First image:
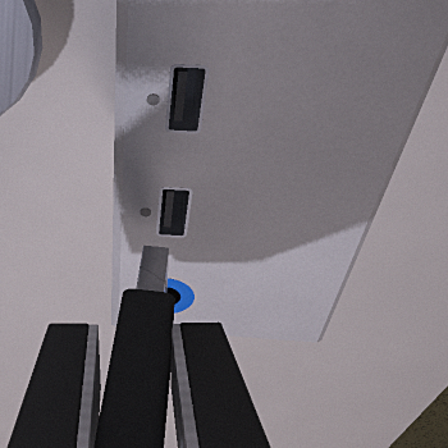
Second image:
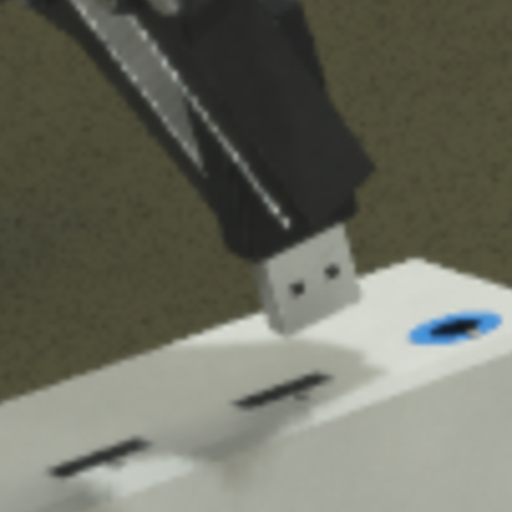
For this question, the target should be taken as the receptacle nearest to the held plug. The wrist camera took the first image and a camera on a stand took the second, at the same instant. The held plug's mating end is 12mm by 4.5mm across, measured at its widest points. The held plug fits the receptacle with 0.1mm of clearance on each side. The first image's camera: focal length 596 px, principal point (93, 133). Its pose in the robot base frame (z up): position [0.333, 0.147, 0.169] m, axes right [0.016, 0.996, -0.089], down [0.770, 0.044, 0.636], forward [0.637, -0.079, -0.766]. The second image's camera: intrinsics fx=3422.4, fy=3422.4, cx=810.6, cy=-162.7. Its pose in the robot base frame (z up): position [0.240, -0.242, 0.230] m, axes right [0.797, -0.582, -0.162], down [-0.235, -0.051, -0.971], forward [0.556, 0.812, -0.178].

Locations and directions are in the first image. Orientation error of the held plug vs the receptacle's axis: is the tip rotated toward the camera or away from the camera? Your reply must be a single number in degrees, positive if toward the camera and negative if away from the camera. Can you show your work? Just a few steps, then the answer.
Tip at (155, 270)
30 mm back along its center line: (134, 427)
If it were straight, that would be at (153, 442)
The difference has a component of 11.5 px toward the camera
At about 3.24 px/mm, that's 11.5 / 3.24 = 3.5 mm
Its back end leans asin(3.5 / 30) = 7° that way, so its tip points away from the camera
=> -7
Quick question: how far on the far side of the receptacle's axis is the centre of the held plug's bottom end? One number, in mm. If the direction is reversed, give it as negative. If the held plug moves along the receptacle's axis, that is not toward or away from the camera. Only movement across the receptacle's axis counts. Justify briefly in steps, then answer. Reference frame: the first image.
The first image: tip at (155, 270), receptacle at (173, 213)
The second image: tip at (316, 315), receptacle at (282, 391)
Let g be the gap along the axis, d the offset away from the first image's camera, and s the offset to the right in the first image
s ≈ -3.3 mm
In the first image it looks 10.1 mm out along the axis: 0.73 g + 0.68 d + 0.01 s = 10.1
In the second image it looks 6.1 mm across the axis (right is positive): 0.89 d - 0.46 s = 6.1
Solving: g = 9.1 mm, d = 5.1 mm
=> +5.1
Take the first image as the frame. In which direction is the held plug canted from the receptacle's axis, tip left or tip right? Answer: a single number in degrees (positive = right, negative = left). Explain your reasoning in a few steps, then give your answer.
Tip at (155, 270)
30 mm back along its center line: (134, 427)
If it were straight, that would be at (153, 442)
The difference has a component of 18.5 px left
At about 7.19 px/mm, that's 18.5 / 7.19 = 2.6 mm
Its back end leans asin(2.6 / 30) = 5° that way, so its tip points right
=> +5
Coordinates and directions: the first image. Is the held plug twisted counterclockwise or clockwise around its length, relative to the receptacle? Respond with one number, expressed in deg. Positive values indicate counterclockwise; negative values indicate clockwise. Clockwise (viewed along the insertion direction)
+3
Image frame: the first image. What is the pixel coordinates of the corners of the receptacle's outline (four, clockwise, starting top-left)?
(162, 188), (189, 190), (183, 235), (158, 234)
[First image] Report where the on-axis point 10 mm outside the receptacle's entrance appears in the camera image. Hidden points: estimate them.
(174, 255)
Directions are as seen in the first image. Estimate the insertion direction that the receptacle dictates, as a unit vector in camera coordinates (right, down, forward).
[0.09, -0.64, 0.77]
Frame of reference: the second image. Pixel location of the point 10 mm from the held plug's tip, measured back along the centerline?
(297, 246)
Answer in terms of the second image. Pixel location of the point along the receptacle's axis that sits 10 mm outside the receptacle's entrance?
(268, 318)
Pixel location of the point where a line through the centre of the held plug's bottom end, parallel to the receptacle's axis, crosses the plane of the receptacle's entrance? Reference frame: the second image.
(329, 382)
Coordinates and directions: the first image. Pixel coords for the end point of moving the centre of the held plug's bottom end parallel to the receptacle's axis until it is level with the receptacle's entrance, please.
(155, 231)
